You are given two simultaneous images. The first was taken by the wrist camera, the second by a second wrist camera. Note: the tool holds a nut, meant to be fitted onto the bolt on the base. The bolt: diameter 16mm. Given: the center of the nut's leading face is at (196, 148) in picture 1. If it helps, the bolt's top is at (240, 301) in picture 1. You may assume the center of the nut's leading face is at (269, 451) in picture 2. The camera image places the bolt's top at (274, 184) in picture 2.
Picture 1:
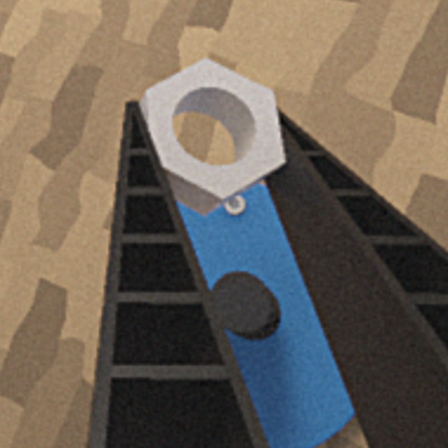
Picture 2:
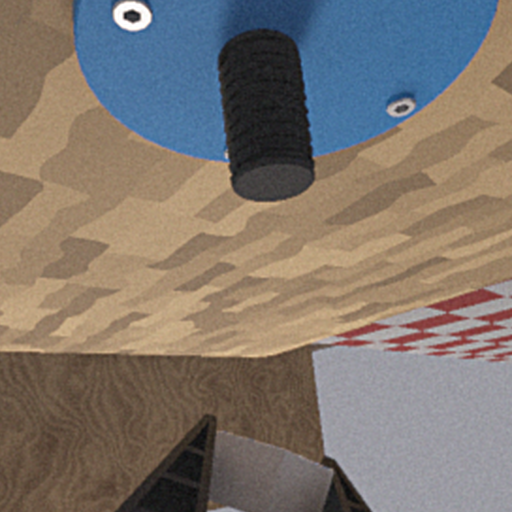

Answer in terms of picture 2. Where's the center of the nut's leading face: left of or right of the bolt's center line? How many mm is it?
7.2 mm left
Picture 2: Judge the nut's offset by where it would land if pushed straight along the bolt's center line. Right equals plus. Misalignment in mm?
-7.2 mm
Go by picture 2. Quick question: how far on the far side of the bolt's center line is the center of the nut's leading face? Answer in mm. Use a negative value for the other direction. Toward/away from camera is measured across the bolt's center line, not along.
+25.4
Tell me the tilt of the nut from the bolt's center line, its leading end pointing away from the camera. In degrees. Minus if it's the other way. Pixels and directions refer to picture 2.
+6
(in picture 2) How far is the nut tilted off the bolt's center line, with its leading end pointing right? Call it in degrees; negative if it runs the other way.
+25
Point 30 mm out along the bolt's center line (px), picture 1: (220, 286)
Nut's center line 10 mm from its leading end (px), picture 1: (209, 131)
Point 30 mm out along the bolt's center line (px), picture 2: (294, 346)
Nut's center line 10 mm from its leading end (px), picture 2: (255, 496)
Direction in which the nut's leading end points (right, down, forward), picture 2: [0.31, -0.93, 0.20]
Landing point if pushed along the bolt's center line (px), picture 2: (244, 240)
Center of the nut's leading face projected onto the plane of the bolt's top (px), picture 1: (230, 200)
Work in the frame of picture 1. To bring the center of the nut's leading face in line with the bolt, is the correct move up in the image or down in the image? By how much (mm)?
26.4 mm down
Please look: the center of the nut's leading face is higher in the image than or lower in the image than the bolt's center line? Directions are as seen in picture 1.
Higher
